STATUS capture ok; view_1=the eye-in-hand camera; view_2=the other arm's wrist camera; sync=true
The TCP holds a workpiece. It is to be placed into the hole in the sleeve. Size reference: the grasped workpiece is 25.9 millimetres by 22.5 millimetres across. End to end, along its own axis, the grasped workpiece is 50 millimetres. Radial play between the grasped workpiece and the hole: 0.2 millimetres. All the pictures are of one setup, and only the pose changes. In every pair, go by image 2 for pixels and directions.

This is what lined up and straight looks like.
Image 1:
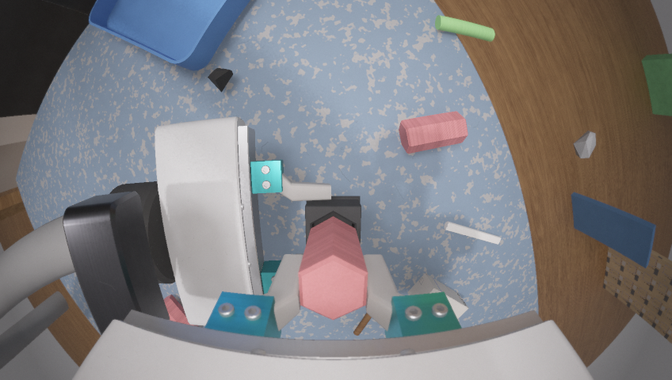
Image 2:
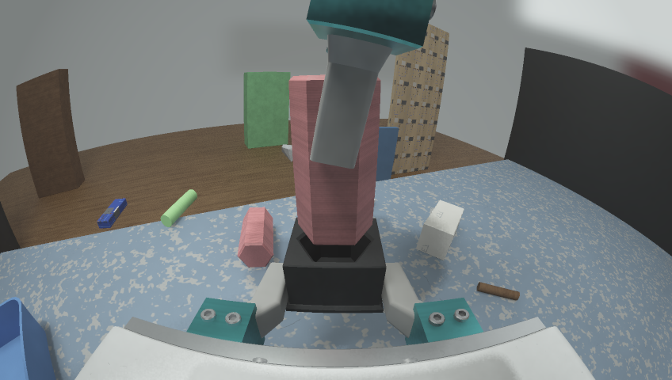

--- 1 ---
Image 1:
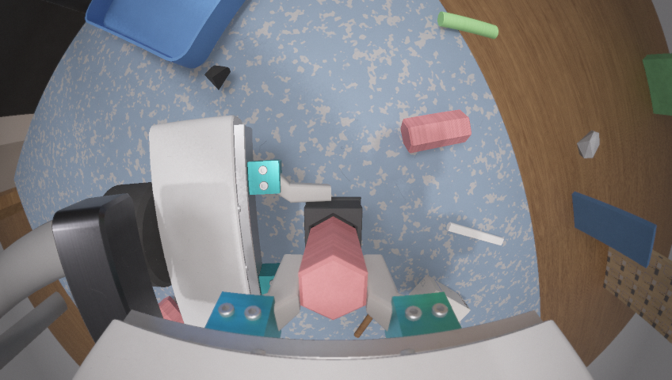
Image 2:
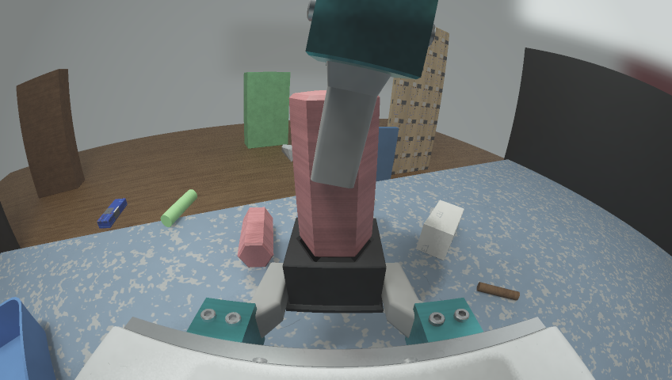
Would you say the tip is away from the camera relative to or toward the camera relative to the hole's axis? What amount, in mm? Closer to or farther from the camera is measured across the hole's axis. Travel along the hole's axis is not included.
0.0 mm
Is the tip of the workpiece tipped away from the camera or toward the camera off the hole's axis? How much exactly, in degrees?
0°
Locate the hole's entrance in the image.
(335,239)
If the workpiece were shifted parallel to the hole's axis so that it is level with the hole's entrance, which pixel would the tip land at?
(335,239)

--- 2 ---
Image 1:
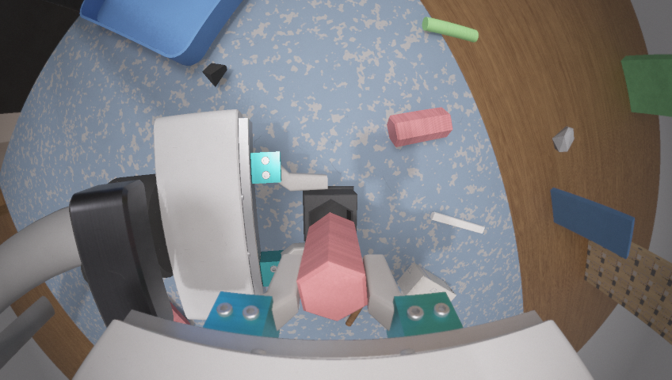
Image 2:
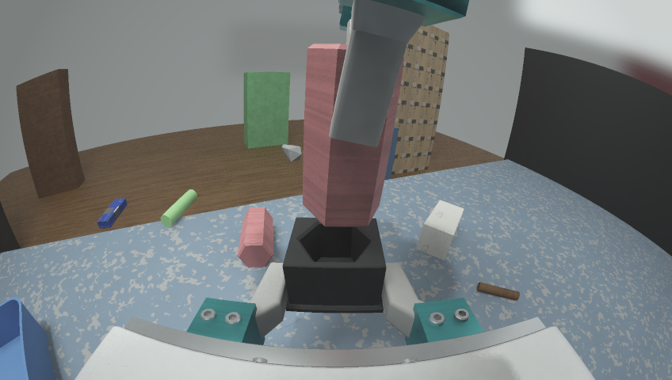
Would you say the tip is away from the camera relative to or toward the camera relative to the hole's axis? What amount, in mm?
0.0 mm
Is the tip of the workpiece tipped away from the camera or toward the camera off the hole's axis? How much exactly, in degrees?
5° away
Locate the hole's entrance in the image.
(335,239)
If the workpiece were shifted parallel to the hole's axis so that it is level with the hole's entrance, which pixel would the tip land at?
(341,239)

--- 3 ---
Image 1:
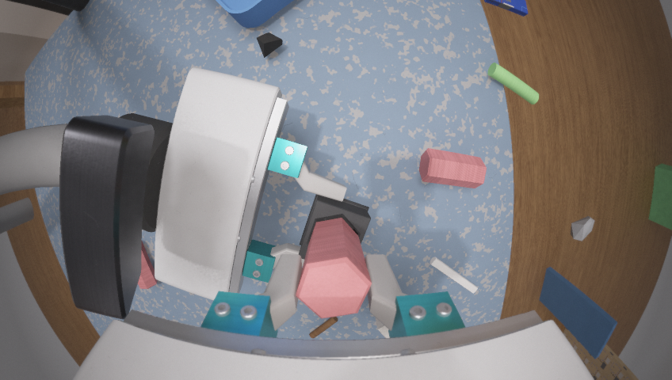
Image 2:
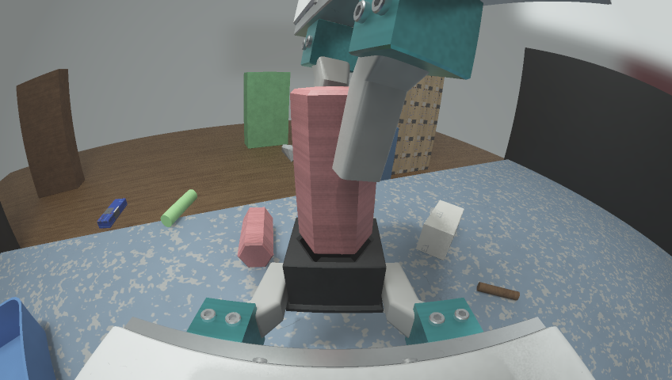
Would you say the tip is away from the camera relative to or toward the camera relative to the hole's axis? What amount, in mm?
0.1 mm toward
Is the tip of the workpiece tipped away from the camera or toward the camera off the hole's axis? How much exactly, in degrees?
0°
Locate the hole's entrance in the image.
(335,239)
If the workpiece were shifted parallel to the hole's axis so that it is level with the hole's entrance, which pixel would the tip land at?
(335,239)
